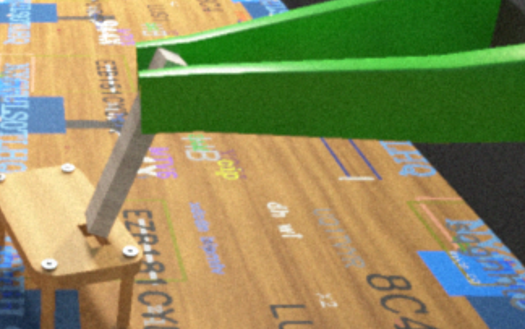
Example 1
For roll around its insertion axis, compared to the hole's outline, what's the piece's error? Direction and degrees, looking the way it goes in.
Clockwise 16°
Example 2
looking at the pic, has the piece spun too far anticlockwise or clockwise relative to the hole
clockwise
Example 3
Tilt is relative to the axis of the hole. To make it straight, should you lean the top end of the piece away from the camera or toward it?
toward
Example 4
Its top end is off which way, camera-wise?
Away from the camera.
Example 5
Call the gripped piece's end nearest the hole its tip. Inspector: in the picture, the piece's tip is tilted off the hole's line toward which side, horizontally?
Left
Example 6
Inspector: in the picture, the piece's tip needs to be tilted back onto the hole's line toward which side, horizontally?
Right
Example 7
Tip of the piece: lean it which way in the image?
Right
